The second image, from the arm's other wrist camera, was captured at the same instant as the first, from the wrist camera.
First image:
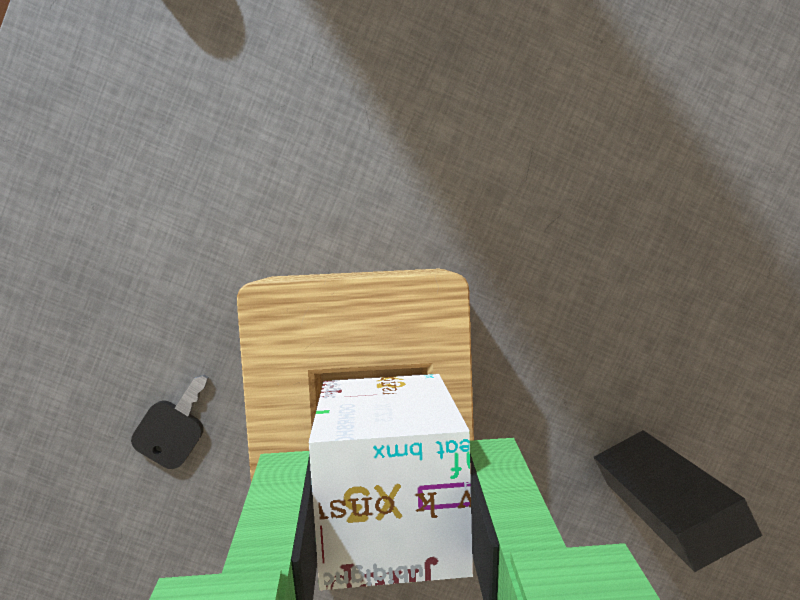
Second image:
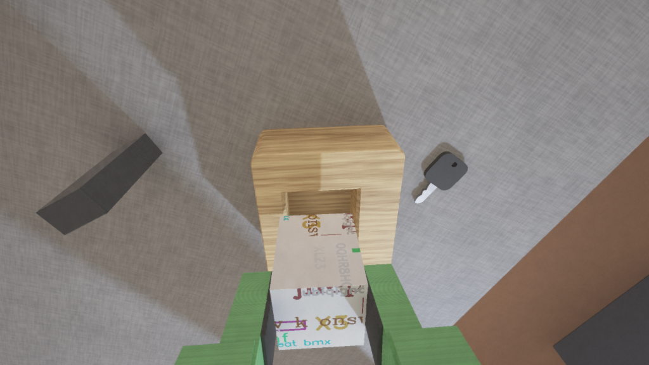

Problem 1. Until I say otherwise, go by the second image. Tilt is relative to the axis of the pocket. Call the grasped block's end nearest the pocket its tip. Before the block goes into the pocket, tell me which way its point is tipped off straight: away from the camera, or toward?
Away

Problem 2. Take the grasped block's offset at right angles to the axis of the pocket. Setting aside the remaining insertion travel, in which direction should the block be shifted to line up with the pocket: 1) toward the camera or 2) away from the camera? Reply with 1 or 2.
1

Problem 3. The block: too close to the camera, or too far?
Too far
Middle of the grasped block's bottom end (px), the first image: (384, 432)
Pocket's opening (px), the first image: (373, 427)
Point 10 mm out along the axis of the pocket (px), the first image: (374, 436)
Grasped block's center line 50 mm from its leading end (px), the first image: (393, 509)
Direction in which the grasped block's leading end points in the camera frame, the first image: [-0.07, -0.13, 0.99]
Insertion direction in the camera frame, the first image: [-0.05, -0.10, 0.99]
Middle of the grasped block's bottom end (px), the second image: (317, 242)
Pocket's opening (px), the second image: (322, 221)
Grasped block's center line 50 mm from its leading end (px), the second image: (320, 317)
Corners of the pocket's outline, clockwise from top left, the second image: (284, 194), (357, 190), (355, 245), (289, 249)
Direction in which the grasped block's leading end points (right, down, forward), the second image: [-0.05, -0.48, 0.88]
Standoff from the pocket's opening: 15.1 mm
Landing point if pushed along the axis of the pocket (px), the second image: (316, 226)
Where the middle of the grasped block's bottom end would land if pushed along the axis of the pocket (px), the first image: (383, 418)

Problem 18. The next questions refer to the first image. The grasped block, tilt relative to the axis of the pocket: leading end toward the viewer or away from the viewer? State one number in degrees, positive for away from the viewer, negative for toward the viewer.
-2.0

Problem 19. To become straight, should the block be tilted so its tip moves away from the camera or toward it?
It should be tilted so its tip moves away from the camera.

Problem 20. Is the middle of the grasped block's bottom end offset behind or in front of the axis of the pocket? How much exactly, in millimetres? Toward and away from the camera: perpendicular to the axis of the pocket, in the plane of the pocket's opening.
In front, 3.3 mm
